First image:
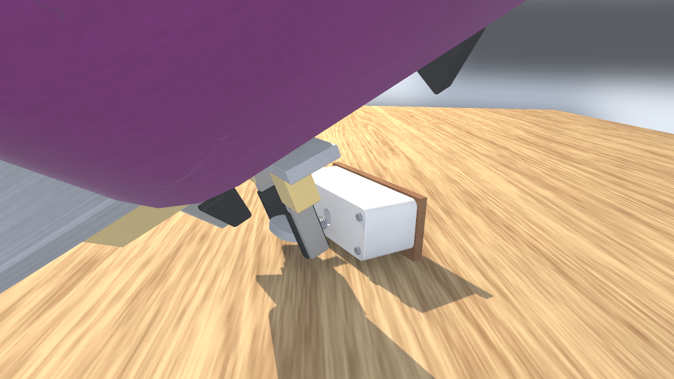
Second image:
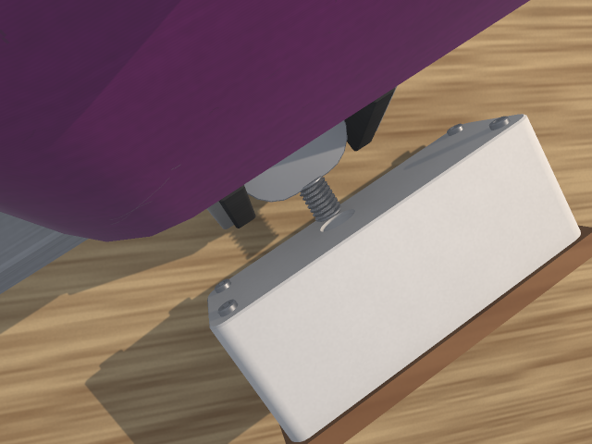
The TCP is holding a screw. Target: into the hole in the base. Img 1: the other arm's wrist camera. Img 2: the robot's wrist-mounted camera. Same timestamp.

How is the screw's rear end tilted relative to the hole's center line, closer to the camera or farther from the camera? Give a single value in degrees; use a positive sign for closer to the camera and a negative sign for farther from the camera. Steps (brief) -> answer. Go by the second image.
If it were straight, the screw would be seen about 76° from end-on
It's seen about 73° from end-on
Its rear end leans 76 - 73 = 3° closer to the camera, so its tip points farther from the camera
Final answer: +3
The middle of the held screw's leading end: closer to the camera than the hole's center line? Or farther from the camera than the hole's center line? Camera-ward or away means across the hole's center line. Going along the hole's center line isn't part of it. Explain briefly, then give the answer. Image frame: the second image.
The second image: tip at (329, 214), hole at (337, 220)
The first image: tip at (324, 222), hole at (326, 216)
Let g be the gap along the axis, d the offset away from the second image's camera, and s the offset to the right in the second image
s ≈ -1.0 mm
In the second image it looks 2.5 mm out along the axis: 0.97 g + 0.26 d = 2.5
In the first image it looks 3.1 mm across the axis (down is positive): 0.81 d - 0.58 s = 3.1
Solving: g = 1.7 mm, d = 3.1 mm
Final answer: farther
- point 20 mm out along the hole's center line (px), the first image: (296, 222)
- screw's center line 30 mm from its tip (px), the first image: (277, 229)
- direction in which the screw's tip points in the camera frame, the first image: [0.84, -0.09, 0.53]
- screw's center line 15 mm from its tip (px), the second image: (299, 165)
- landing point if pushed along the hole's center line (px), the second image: (332, 219)
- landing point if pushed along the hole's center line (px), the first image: (326, 222)
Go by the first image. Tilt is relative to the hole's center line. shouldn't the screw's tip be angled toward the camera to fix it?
yes
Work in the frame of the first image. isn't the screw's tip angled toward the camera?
no
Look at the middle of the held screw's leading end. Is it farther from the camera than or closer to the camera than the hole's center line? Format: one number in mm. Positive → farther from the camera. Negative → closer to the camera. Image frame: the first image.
+1.0
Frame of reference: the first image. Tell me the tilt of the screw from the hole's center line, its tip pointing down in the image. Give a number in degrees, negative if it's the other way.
+2
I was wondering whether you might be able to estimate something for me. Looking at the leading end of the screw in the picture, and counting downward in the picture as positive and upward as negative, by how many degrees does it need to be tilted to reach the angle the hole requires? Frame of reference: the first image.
-2°
